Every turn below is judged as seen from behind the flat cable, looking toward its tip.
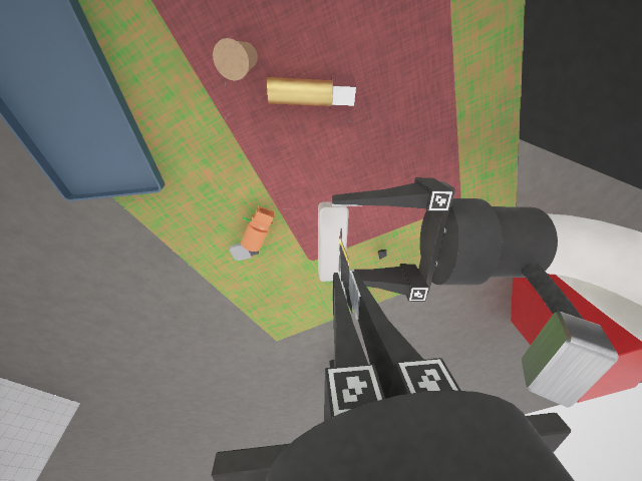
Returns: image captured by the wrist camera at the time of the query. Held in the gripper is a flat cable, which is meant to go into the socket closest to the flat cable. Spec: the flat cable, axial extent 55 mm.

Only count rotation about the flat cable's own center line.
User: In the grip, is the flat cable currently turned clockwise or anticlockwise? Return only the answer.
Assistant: anticlockwise
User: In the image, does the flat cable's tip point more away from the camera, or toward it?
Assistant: away
